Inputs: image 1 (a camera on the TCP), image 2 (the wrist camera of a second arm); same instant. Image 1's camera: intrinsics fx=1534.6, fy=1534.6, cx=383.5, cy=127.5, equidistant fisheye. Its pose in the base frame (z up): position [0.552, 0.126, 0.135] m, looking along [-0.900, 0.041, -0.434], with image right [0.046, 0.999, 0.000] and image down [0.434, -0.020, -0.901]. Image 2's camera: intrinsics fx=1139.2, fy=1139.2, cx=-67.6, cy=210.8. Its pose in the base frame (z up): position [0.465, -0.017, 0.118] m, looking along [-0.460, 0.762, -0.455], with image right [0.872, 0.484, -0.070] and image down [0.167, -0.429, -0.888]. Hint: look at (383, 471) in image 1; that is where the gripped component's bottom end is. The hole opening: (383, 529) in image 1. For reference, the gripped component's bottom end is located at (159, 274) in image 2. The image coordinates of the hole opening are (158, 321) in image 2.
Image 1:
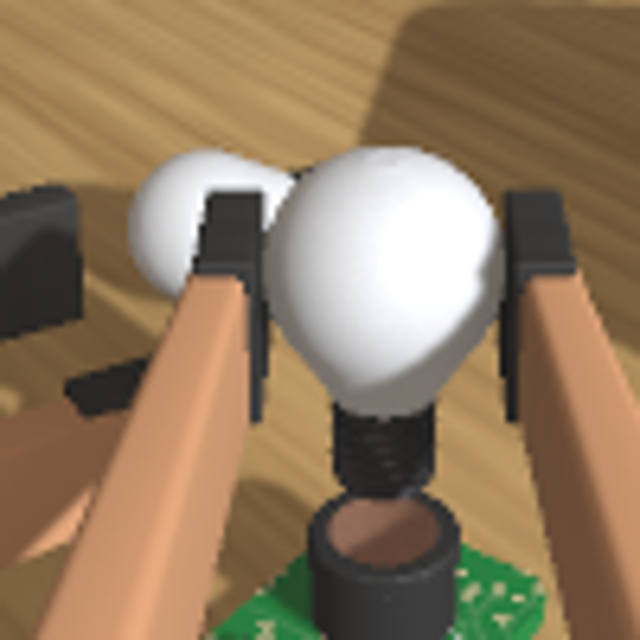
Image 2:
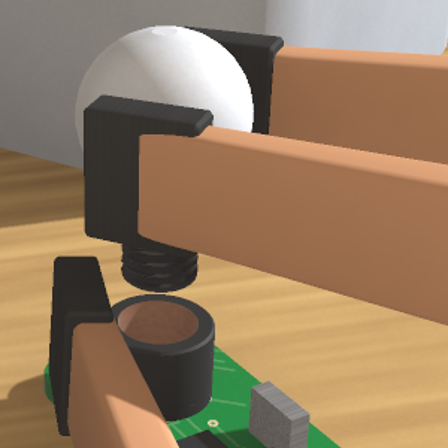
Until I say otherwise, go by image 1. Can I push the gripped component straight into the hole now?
Yes. It's lined up and straight, so slide it straight in.
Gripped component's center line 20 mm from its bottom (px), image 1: (383, 323)
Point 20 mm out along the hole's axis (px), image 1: (383, 390)
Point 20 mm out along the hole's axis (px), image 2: (160, 210)
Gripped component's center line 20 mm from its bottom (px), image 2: (161, 157)
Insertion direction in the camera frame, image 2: [0.07, 0.89, 0.46]
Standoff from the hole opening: 8.8 mm
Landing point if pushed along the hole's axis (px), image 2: (158, 321)
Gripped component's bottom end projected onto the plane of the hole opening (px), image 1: (383, 529)
